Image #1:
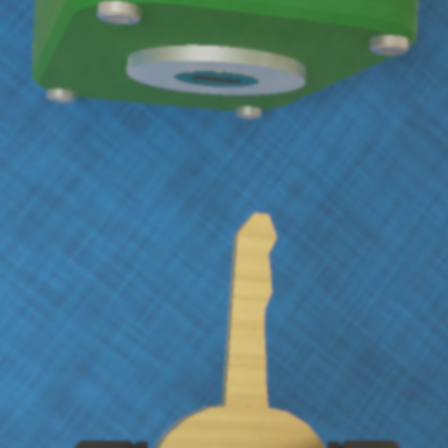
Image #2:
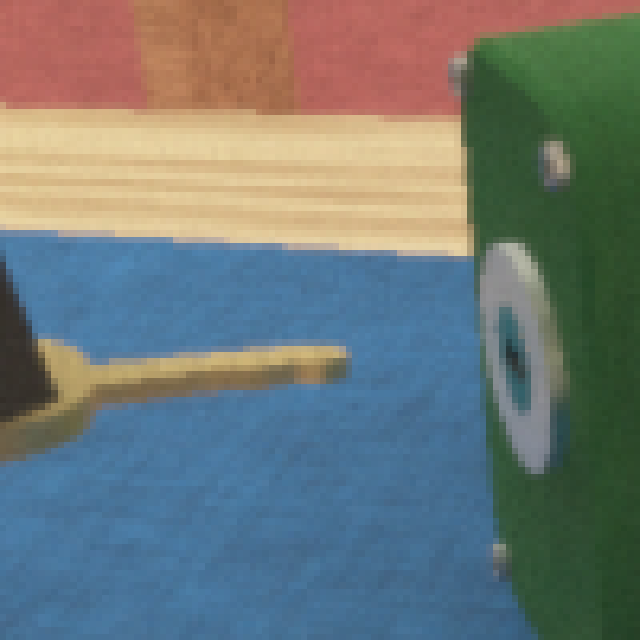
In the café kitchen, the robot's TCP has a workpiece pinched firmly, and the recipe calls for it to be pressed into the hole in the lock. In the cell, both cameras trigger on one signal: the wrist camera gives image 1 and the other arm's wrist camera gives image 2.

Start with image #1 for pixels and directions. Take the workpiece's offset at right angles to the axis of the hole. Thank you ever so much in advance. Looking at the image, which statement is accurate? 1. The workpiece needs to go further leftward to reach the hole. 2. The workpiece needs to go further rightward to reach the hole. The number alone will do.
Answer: 1
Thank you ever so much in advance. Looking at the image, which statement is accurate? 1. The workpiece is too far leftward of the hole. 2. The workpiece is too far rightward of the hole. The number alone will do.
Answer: 2
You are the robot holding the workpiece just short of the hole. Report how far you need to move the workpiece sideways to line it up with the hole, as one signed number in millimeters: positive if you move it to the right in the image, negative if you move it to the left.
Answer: -6.7 mm
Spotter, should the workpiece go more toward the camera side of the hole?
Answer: No
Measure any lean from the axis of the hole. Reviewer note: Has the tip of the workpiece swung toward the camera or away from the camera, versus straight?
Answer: The tip has swung 5° away from the camera.
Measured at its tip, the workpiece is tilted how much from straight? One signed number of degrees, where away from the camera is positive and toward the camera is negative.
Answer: +5°
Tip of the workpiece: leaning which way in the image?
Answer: Right
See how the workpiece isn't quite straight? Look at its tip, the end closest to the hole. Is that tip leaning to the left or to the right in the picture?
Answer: Right
